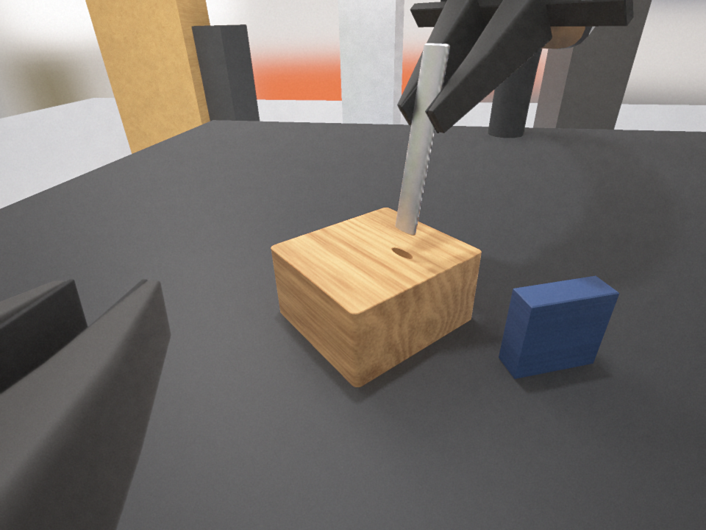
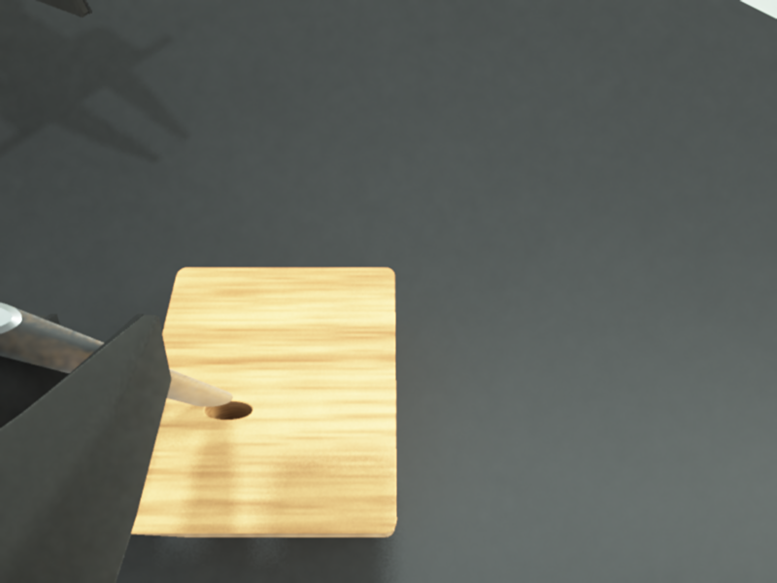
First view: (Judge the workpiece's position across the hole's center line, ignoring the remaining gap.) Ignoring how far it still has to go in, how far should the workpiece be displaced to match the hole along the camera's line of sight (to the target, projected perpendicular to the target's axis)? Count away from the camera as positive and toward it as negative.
+1.3 mm
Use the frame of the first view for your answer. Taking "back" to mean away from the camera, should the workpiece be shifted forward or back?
back
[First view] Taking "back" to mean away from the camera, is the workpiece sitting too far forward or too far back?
too far forward
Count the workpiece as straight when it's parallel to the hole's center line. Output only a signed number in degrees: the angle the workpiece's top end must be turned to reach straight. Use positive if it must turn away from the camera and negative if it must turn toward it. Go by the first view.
-6
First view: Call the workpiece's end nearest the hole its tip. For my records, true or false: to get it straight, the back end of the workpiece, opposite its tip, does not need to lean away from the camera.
True
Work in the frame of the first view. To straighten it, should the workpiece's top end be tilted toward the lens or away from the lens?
Toward the lens, 6 degrees.
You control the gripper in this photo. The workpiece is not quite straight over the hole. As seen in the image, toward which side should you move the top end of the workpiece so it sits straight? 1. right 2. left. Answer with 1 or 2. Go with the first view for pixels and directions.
2
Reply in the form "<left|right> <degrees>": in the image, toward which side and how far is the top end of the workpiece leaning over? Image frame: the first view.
right 7
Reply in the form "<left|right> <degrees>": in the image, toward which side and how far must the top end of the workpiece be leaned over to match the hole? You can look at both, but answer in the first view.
left 7
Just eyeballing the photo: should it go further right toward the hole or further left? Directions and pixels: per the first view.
It should go further left.
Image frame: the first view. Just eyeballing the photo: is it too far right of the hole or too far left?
It's too far right.
